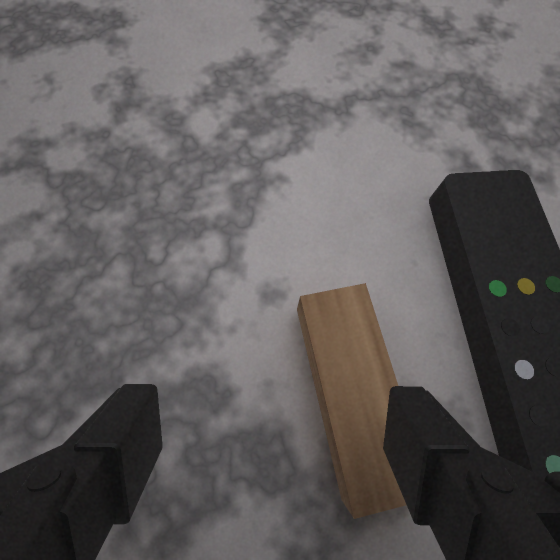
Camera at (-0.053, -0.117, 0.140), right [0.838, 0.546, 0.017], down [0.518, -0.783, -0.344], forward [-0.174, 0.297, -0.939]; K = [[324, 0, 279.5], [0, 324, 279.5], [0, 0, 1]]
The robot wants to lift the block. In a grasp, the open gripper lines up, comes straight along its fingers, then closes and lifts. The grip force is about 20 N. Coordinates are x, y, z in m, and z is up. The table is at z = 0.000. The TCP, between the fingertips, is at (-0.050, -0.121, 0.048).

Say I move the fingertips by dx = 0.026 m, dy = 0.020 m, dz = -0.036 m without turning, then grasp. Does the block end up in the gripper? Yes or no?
Yes

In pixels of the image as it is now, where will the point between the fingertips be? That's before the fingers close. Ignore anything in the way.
(362, 406)
